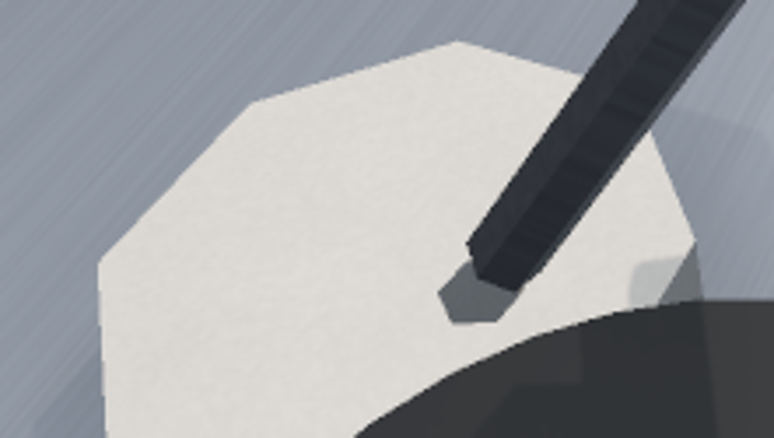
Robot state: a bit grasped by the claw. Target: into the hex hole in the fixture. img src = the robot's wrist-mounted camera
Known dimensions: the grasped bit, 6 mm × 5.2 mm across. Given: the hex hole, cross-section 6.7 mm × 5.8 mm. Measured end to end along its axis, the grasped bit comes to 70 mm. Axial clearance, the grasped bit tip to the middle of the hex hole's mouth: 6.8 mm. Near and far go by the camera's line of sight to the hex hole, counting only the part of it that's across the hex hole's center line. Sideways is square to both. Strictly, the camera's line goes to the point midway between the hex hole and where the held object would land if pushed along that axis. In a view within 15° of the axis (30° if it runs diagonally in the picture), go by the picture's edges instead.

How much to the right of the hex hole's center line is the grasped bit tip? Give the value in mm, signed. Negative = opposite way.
2.0
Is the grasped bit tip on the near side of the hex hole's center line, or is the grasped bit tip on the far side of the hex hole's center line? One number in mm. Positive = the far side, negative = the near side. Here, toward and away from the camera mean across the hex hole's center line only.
-3.5
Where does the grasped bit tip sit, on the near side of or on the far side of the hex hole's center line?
Near side
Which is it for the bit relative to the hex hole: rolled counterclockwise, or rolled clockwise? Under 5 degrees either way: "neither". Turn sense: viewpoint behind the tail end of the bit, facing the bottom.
neither
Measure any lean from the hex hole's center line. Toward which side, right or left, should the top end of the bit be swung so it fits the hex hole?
left
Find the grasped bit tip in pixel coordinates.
(502, 260)
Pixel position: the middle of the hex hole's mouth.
(481, 290)
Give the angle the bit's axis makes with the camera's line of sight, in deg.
40.3
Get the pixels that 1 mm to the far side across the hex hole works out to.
10.2
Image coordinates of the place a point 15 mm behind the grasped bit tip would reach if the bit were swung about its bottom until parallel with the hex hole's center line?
(465, 119)
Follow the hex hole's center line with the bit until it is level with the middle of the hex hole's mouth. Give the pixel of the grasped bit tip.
(516, 317)
